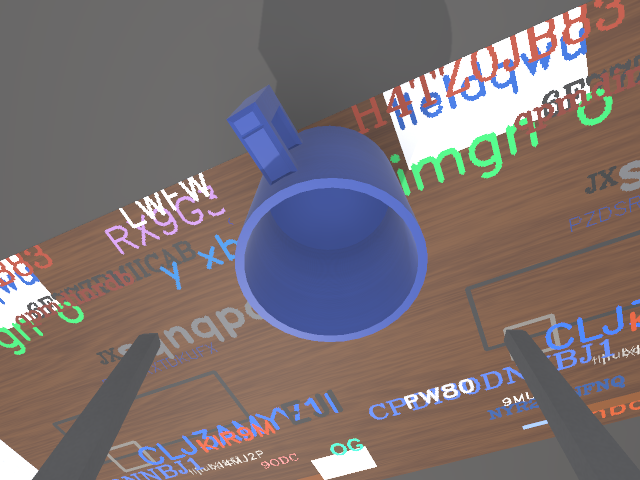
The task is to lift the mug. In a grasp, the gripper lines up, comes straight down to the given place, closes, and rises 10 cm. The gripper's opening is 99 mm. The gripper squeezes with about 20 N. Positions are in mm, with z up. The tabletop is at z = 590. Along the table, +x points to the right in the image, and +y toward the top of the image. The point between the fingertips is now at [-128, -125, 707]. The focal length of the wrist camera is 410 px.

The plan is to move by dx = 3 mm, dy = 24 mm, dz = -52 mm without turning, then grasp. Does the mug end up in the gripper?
No

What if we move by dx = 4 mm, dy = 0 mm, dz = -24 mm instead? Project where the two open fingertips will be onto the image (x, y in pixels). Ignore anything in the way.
[195, 289] and [488, 285]

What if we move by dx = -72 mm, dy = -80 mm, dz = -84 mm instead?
[111, 344] and [287, 342]
